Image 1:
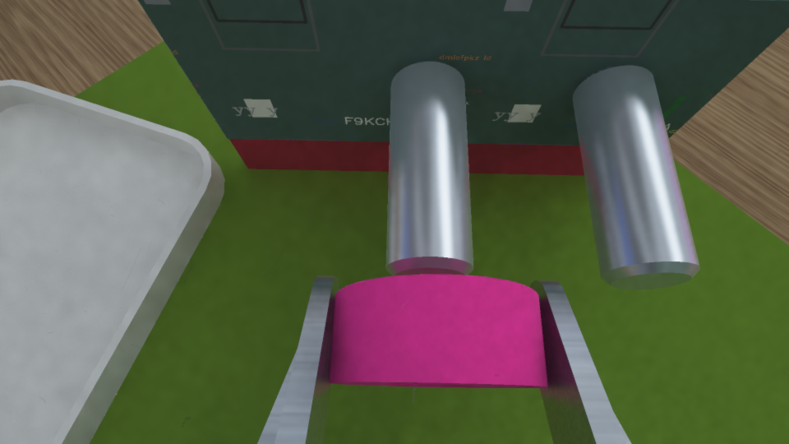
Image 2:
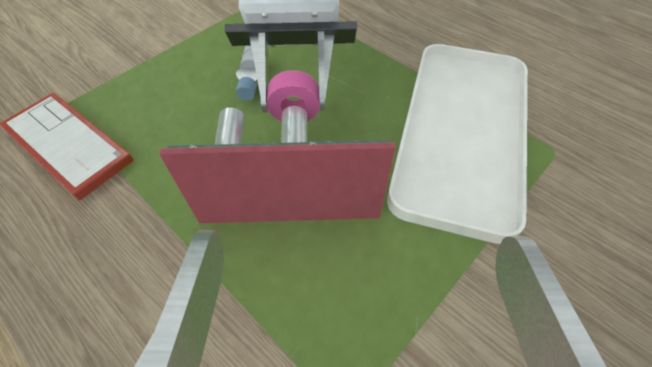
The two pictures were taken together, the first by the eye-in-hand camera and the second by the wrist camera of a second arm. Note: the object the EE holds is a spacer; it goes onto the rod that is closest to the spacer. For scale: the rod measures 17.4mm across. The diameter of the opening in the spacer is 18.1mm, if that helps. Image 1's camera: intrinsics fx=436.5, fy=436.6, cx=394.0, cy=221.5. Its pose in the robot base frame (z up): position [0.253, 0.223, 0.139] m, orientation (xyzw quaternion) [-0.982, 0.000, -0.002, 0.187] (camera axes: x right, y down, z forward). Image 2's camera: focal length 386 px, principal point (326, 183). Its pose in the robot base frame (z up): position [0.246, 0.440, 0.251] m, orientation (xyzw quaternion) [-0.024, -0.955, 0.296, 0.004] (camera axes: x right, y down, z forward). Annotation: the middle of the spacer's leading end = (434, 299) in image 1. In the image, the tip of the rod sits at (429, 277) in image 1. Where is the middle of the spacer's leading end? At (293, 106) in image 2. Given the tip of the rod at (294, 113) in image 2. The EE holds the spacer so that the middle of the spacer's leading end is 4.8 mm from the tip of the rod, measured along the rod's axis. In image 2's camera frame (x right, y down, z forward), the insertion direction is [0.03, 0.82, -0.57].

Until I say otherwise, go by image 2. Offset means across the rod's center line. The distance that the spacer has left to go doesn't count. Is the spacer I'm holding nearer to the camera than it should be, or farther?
It's nearer than it should be.
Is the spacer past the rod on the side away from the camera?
No
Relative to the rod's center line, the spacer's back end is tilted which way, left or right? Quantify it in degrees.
0.0°
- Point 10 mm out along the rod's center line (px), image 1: (430, 328)
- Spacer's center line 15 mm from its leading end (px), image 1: (436, 383)
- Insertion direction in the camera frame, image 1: [0.02, -0.93, 0.37]
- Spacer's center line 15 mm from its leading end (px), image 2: (293, 91)
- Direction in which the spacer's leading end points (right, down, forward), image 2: [0.03, 0.82, -0.57]
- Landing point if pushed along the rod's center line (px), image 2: (293, 111)
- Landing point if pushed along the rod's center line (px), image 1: (434, 274)
